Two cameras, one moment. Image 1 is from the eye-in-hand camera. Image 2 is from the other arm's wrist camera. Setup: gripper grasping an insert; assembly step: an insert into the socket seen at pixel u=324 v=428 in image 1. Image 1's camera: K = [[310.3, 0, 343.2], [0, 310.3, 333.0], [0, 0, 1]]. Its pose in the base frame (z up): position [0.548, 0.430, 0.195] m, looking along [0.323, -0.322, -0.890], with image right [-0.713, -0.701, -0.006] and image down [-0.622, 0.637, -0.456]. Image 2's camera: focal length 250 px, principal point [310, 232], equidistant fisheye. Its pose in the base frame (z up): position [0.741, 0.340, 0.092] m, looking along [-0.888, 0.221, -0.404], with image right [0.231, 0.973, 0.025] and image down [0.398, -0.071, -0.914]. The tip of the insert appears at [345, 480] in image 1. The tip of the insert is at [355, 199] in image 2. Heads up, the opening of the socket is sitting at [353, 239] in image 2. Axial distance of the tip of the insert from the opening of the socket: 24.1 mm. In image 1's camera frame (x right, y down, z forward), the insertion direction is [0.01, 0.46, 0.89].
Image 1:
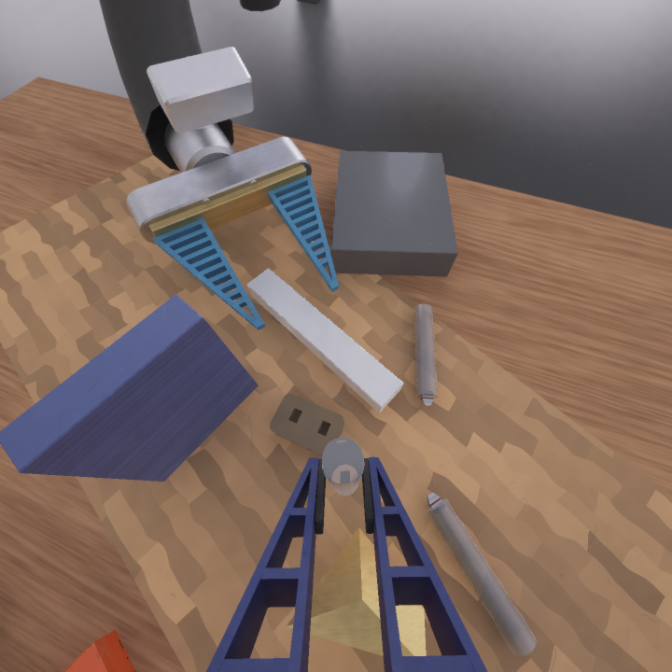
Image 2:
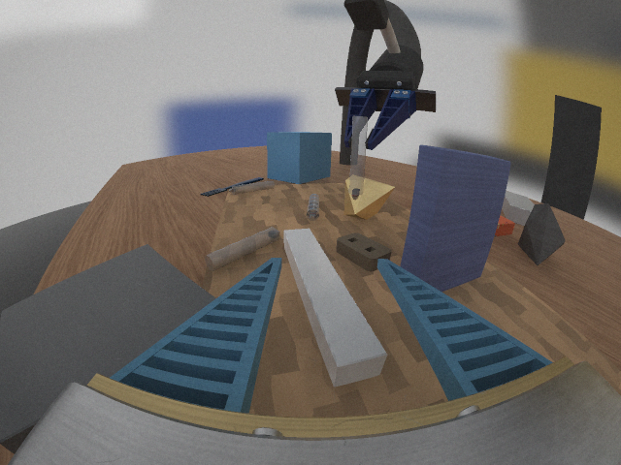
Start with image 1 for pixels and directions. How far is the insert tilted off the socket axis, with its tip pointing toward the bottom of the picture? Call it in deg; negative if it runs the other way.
+3
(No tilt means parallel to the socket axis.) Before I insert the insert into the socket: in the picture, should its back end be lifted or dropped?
Dropped
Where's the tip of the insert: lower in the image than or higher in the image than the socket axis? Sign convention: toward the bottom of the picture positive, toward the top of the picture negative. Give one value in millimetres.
+28.4
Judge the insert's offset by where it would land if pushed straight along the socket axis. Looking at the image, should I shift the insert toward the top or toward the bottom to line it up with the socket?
Shift it toward the top of the image.
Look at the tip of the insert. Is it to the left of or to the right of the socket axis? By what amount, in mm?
right, 12.2 mm
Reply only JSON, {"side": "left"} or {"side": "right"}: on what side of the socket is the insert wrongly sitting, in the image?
{"side": "right"}
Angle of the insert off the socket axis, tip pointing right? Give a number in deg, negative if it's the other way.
+1
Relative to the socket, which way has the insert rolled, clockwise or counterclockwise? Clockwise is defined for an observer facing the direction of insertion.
counterclockwise
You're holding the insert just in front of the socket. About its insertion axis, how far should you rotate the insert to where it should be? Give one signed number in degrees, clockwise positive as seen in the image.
+24°
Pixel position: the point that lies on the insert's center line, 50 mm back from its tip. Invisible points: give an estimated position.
[343, 468]
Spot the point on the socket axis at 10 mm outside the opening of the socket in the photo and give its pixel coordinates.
[323, 424]
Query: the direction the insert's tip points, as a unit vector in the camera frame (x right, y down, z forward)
[0.02, 0.50, 0.87]
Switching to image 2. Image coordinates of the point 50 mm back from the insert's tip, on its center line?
[359, 141]
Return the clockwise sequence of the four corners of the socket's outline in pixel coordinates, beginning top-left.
[347, 239], [354, 237], [358, 240], [351, 242]
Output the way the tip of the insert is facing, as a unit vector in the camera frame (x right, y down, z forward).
[-0.01, 0.90, 0.44]
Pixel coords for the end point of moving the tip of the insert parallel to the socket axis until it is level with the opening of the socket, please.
[352, 225]
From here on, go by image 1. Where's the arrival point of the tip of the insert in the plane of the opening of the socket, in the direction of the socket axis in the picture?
[345, 482]
